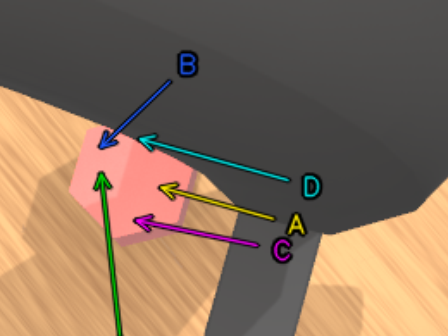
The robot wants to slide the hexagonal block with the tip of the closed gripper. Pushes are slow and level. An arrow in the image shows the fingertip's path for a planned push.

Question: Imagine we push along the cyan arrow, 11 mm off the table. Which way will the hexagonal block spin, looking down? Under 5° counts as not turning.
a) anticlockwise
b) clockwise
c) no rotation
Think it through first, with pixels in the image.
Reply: The push goes from (288, 180) to (140, 139).
In the image, it goes mostly left.
The center of mass is at (135, 182).
The push's line passes above the center of mass.
Pushing left, above the center of mass, turns it counterclockwise.
Answer: a
